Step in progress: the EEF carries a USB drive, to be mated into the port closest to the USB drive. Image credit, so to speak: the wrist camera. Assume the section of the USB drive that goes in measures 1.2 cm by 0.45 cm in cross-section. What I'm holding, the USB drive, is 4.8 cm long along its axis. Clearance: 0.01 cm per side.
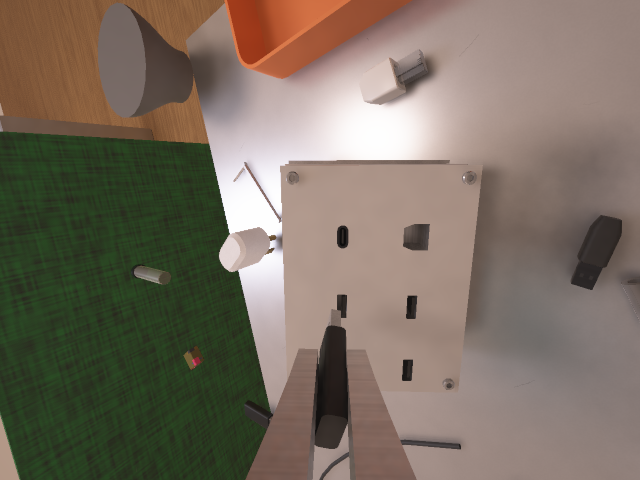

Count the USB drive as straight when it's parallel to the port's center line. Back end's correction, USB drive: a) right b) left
a
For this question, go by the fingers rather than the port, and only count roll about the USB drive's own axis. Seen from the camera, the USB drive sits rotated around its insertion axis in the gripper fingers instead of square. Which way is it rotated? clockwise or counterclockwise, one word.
clockwise
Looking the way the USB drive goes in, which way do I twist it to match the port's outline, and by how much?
Counterclockwise, 13°
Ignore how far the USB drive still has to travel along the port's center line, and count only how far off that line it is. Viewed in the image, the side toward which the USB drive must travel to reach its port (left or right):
Right
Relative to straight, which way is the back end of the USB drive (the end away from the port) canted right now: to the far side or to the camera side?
Far side
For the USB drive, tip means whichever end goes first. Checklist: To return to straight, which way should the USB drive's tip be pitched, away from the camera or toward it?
The tip should be pitched 12° away from the camera.
